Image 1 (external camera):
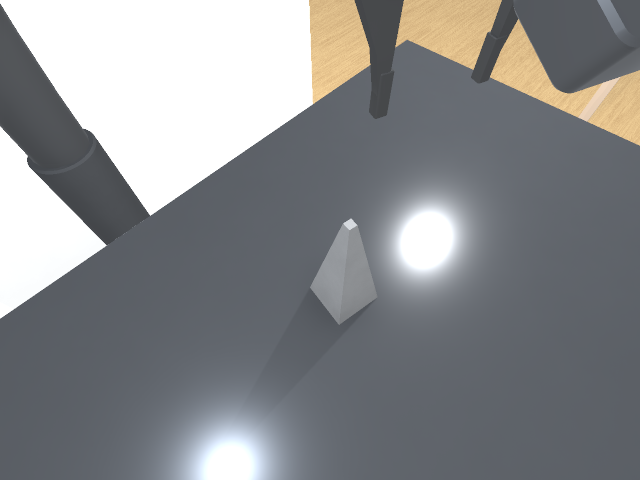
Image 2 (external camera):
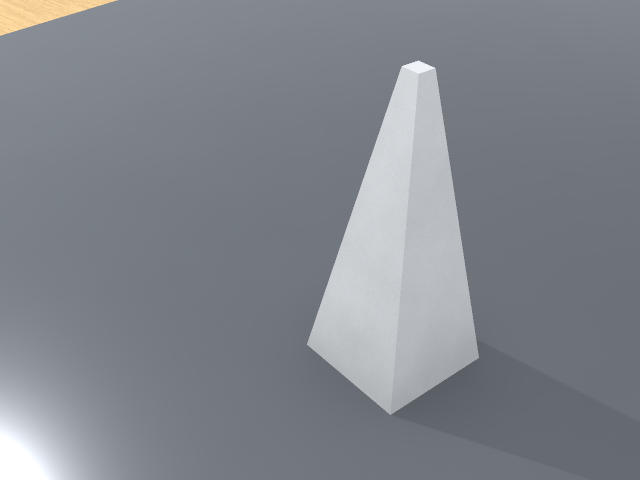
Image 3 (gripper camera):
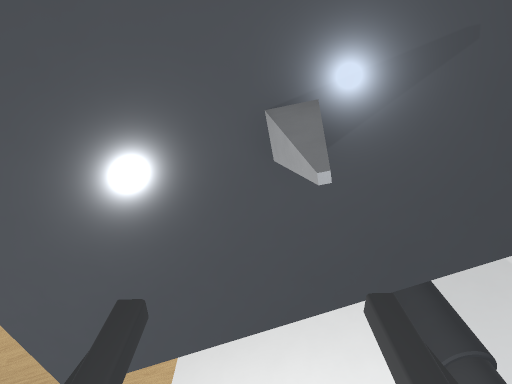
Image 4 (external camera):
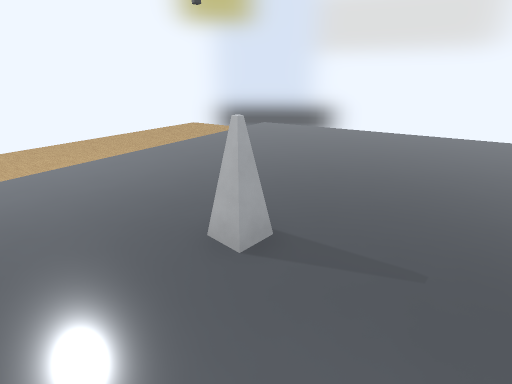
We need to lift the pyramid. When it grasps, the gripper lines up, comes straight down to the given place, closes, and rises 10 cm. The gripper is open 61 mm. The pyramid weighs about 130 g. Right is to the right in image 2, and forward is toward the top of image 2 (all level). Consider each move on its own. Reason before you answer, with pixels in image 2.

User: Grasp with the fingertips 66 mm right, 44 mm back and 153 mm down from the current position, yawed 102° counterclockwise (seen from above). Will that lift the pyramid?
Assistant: Open fingertips: (482, 226) and (581, 170)
Their height above the table: 83 mm
Way in: clear.
Between the pads: nothing. They close 20 mm to the side of it.
Answer: No

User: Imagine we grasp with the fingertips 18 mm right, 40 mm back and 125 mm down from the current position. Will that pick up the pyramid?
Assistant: Open fingertips: (368, 88) and (466, 157)
Their height above the table: 111 mm
Way in: clear.
The fingers overlap it by 20 mm from their tips.
Width at the pads: 15 mm
Once gripped, the pads press on it about 15° from head-on.
Weight: about 130 g
Center of mass: (398, 281), 1 mm horizontally from the middle of where it's gripped
The pads can hold that.
Answer: Yes.

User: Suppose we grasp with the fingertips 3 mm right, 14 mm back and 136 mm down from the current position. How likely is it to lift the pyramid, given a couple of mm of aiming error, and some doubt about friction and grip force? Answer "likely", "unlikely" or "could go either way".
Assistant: Open fingertips: (326, 85) and (409, 148)
Their height above the table: 101 mm
Way in: a finger hits the pyramid at (429, 71).
Answer: unlikely
